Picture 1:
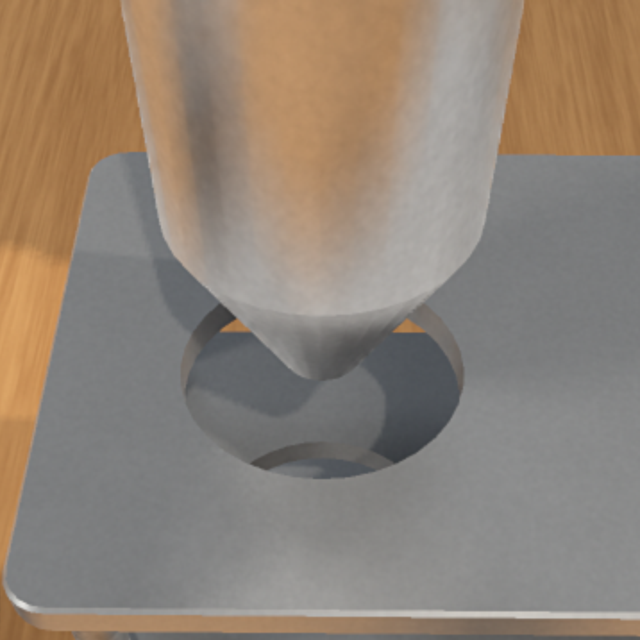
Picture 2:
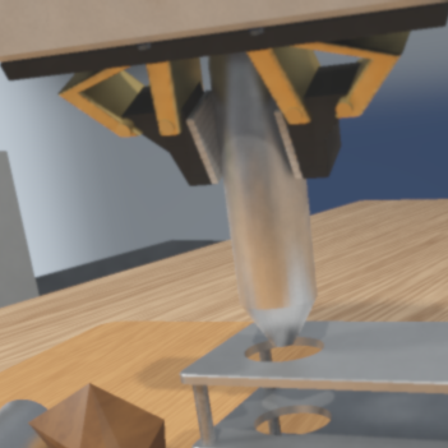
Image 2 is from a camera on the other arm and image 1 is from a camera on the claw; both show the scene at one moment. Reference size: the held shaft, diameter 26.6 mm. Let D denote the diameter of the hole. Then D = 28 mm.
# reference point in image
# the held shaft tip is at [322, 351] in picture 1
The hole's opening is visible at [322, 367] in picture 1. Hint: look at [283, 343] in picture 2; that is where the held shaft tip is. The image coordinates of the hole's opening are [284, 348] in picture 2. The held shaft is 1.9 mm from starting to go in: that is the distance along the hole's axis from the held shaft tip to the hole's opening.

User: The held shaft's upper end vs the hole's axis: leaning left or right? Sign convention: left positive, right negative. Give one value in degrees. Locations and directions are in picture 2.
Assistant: 0

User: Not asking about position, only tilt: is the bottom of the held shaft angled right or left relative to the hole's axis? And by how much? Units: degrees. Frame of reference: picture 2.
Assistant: 0 degrees

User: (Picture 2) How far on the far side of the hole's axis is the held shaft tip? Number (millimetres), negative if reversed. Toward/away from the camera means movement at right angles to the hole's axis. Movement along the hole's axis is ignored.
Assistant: 0.2

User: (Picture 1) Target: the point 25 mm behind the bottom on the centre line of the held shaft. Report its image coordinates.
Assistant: [322, 87]

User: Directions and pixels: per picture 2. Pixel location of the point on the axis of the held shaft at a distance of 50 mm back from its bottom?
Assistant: [266, 197]

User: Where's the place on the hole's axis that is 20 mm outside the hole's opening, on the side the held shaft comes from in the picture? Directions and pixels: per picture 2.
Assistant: [277, 292]

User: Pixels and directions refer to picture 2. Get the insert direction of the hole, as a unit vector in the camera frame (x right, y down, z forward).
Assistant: [0.09, 0.94, 0.33]

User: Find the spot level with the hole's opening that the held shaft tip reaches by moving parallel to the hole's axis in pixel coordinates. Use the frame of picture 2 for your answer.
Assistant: [284, 348]

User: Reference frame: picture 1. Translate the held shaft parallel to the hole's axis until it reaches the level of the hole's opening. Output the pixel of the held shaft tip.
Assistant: [322, 366]

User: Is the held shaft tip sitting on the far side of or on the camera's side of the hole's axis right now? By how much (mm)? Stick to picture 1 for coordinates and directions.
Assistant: far side, 0.2 mm
